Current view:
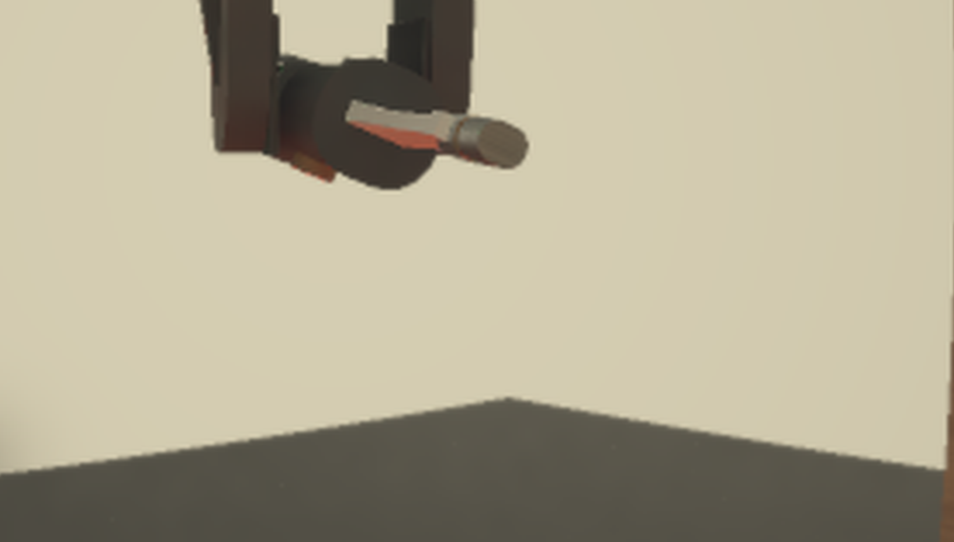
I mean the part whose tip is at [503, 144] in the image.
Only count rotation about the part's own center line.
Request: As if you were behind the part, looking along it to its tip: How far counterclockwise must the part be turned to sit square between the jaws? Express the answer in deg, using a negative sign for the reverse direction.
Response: -22
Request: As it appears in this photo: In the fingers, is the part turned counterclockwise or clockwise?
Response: clockwise
